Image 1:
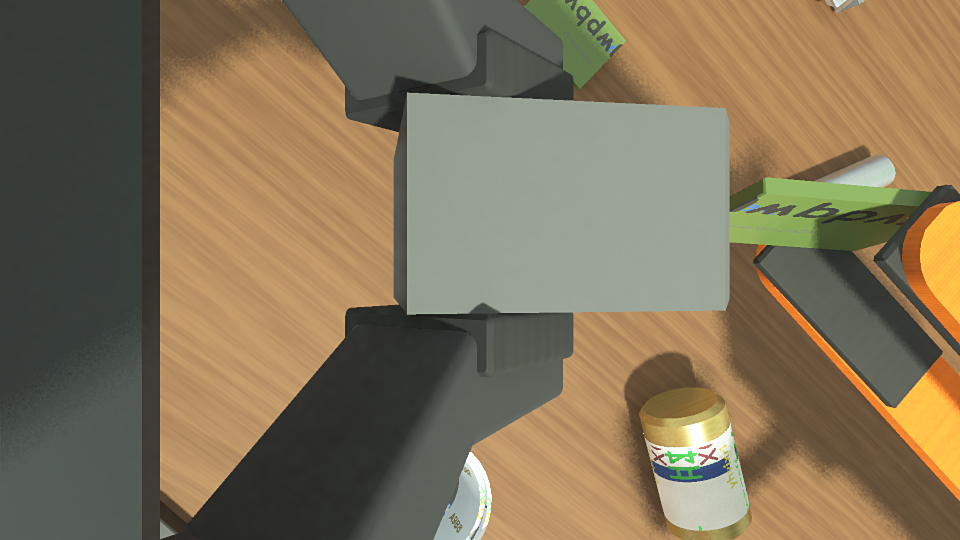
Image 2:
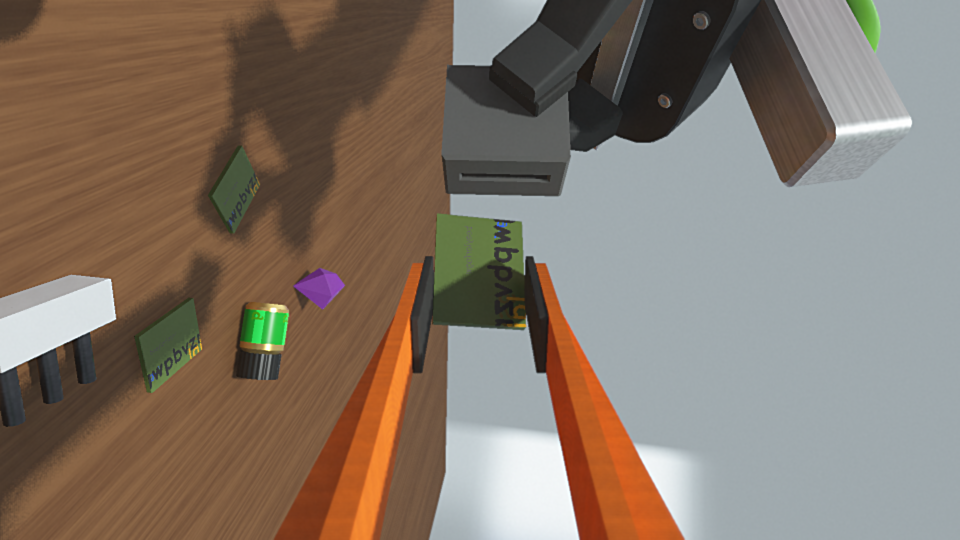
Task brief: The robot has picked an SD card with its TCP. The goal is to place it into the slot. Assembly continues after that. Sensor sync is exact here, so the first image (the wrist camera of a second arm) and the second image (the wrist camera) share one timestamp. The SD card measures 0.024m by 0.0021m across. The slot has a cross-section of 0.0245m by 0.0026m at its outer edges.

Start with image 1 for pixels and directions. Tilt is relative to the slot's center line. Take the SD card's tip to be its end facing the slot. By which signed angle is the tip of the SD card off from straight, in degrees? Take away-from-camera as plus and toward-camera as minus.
+2°
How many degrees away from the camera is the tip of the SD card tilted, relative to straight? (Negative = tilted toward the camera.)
2°
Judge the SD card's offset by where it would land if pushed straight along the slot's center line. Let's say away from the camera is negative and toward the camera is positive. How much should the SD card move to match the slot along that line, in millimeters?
+7.1 mm
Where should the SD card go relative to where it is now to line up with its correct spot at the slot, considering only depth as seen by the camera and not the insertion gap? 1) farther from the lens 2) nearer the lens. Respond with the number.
2
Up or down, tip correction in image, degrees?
Down 3°
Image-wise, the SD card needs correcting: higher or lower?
Lower
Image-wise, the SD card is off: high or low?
High
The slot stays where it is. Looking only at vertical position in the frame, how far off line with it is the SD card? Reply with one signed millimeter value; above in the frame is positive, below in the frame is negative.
+2.2 mm
